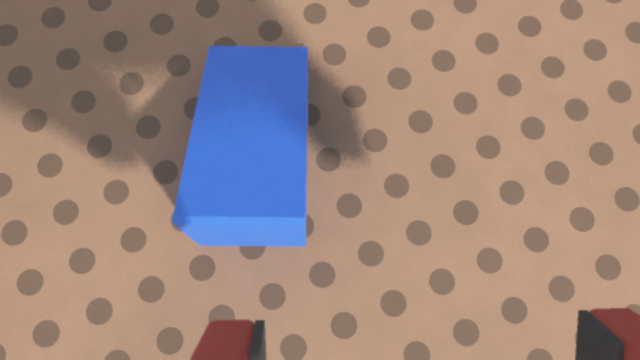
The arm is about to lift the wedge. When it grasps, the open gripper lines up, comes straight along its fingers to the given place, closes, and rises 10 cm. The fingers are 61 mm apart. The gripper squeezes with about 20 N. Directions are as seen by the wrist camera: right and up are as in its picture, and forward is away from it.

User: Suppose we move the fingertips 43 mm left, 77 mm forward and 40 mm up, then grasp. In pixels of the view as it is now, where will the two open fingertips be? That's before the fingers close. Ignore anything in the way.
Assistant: (153, 166) and (342, 161)

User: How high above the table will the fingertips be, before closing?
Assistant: 11 mm

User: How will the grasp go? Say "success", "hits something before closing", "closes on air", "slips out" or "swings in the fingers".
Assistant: success

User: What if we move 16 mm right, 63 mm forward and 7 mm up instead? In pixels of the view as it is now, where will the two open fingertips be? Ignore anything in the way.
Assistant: (338, 274) and (540, 268)

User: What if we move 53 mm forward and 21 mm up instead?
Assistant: (283, 231) and (497, 225)
